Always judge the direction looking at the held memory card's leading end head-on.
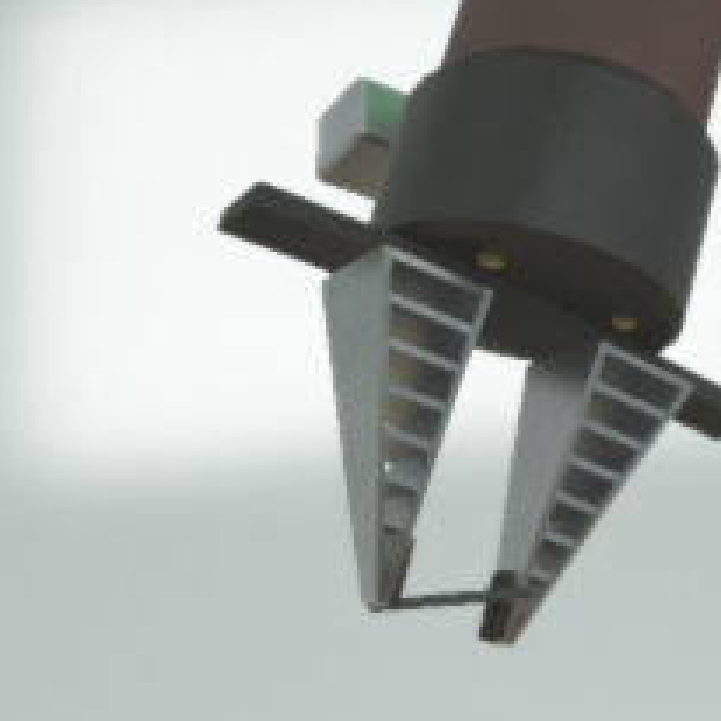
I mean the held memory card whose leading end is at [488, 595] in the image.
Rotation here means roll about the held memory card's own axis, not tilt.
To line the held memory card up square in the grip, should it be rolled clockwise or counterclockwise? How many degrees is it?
20.1° clockwise
